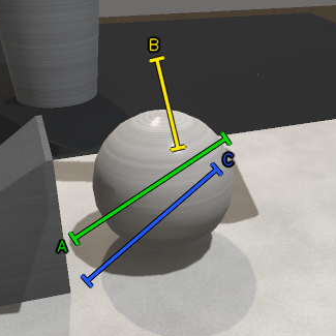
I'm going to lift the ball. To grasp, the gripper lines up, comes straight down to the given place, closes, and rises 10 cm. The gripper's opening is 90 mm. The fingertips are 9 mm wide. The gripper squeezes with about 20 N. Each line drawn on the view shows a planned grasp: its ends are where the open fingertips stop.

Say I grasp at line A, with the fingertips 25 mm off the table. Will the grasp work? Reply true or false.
true
